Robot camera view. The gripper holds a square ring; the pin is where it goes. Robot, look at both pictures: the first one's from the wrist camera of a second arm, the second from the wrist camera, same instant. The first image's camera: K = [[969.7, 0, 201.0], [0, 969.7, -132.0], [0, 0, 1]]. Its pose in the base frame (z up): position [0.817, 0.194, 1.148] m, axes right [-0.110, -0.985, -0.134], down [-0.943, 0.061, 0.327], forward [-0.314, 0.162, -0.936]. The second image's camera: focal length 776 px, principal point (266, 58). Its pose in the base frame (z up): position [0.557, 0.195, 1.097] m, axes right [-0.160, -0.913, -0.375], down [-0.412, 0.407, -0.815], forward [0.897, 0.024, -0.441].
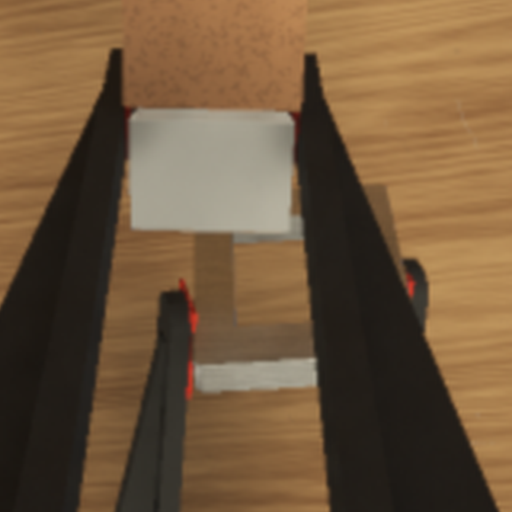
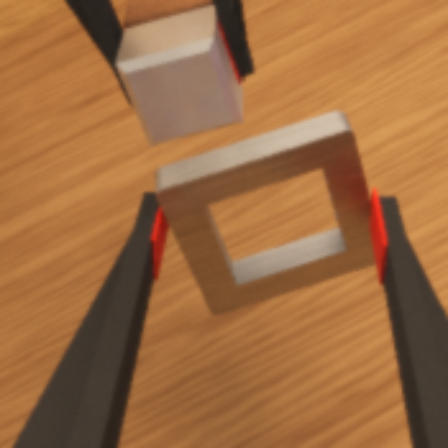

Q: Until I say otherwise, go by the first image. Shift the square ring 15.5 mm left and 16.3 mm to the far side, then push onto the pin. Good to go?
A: No. That move goes the wrong way. Swing the square ring's back end 6° left and 8° to the near side, pivoting on its leading end. Shift the square ring 15.5 mm left and 16.3 mm to the near side. Then guide it straight on.
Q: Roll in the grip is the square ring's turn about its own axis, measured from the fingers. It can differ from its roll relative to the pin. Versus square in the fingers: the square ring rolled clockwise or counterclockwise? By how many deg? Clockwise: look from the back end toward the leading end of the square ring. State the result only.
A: 15° counterclockwise
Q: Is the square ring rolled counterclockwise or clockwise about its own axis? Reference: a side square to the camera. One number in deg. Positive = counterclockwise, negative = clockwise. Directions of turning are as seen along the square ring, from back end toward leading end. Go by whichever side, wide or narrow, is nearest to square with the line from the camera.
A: -1
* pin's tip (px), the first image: (210, 190)
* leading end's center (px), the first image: (297, 266)
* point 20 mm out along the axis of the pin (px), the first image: (208, 290)
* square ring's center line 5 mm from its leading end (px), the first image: (298, 284)
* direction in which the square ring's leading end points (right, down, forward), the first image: [-0.10, -0.89, -0.45]
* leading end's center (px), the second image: (271, 206)
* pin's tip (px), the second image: (180, 98)
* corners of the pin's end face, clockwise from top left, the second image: (125, 73), (208, 50), (233, 122), (154, 142)
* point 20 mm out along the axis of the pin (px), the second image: (175, 145)
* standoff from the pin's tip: 27.9 mm
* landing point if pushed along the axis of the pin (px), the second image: (266, 133)
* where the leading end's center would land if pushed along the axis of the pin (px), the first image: (304, 137)
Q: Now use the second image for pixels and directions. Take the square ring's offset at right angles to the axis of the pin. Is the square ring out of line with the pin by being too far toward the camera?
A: No
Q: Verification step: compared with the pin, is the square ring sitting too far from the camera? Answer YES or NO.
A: YES
